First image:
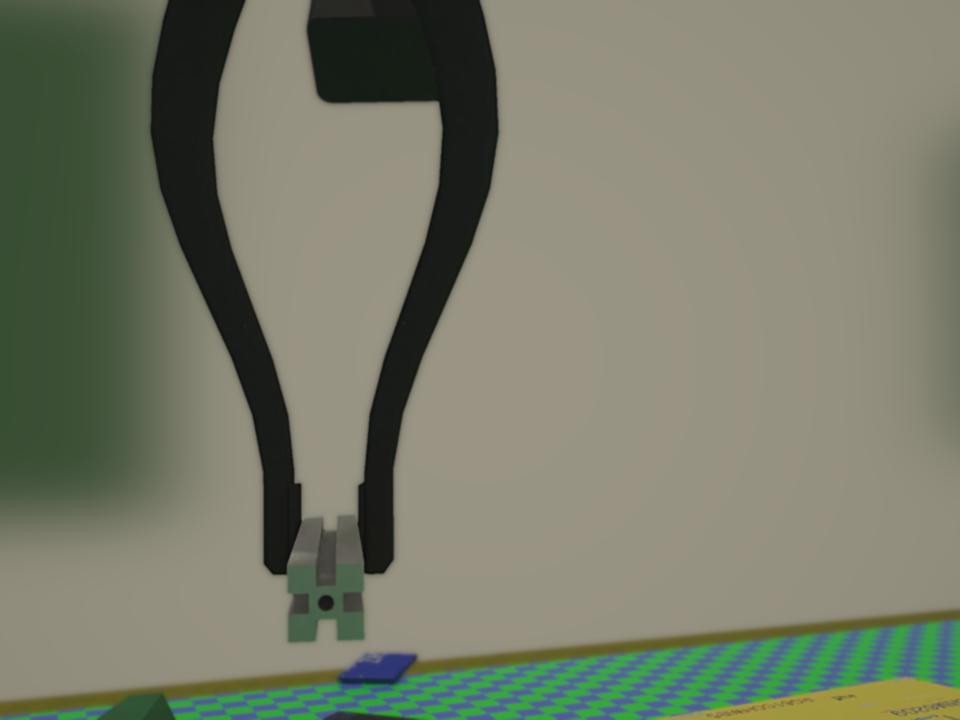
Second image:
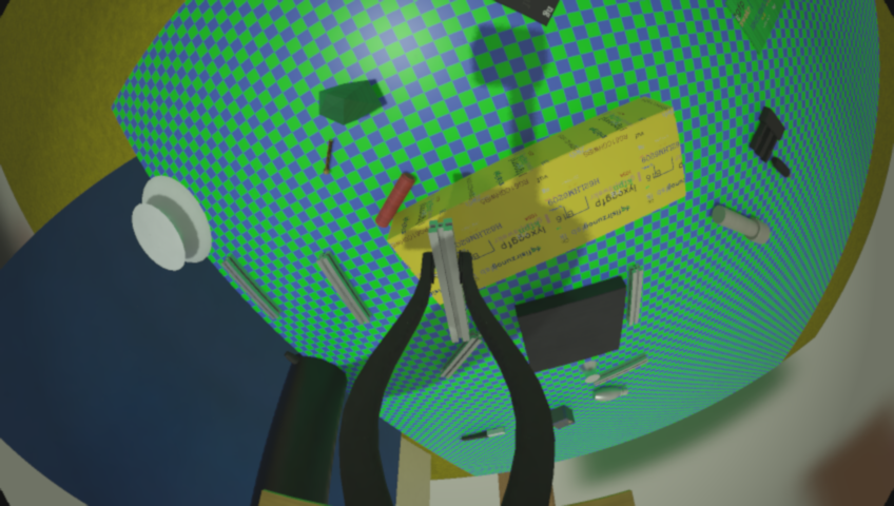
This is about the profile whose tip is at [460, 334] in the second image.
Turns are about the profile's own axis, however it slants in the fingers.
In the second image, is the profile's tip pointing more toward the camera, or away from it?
away
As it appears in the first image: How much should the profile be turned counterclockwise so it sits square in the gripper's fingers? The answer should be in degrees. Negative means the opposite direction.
0
